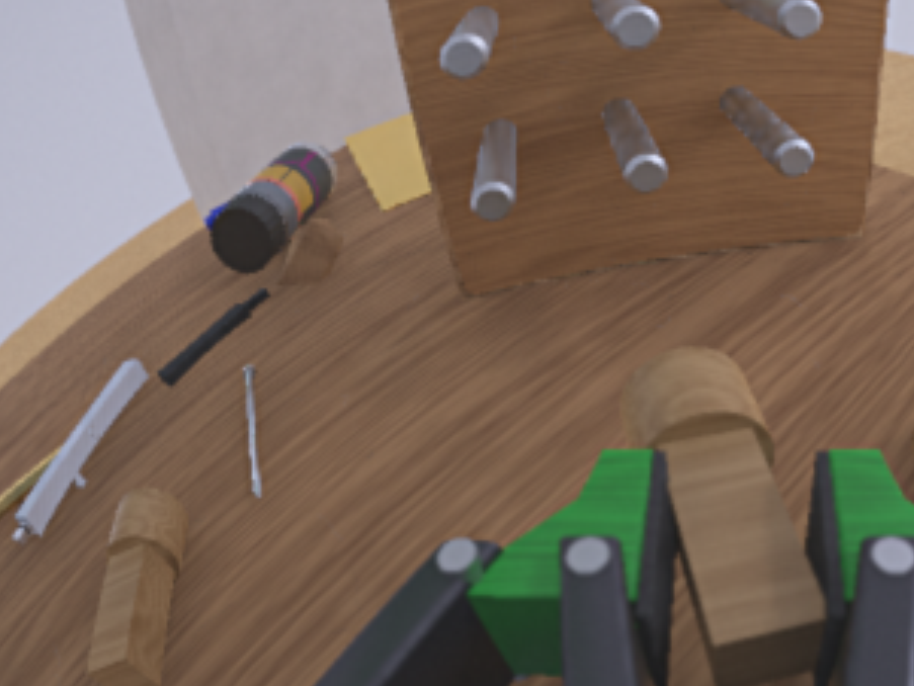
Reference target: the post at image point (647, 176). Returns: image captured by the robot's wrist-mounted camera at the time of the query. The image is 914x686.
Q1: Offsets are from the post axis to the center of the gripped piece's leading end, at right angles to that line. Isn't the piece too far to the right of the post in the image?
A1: No
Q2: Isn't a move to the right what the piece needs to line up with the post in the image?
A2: Yes
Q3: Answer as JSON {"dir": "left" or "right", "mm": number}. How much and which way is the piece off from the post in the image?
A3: {"dir": "left", "mm": 7.9}
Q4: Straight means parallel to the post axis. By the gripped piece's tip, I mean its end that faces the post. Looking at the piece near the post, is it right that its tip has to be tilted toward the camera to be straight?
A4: Yes
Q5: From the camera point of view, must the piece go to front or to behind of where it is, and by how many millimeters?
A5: To front, 14.9 mm
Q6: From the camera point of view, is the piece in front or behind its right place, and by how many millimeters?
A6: Behind, 14.9 mm
